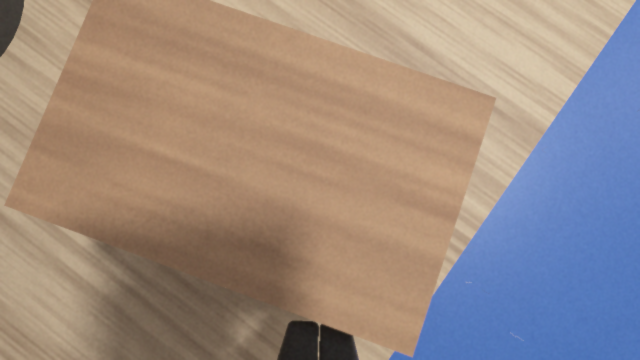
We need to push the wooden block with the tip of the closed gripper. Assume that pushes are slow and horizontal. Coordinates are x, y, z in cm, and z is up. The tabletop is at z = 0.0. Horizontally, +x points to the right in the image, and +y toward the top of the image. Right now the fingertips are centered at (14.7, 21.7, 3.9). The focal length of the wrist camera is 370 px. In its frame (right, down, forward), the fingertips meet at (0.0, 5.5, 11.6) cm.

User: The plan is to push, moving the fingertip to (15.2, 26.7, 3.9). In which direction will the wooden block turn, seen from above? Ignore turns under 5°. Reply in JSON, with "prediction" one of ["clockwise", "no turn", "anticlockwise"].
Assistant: {"prediction": "anticlockwise"}

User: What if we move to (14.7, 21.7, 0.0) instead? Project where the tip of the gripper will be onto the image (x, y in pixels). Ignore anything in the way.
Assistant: (319, 319)
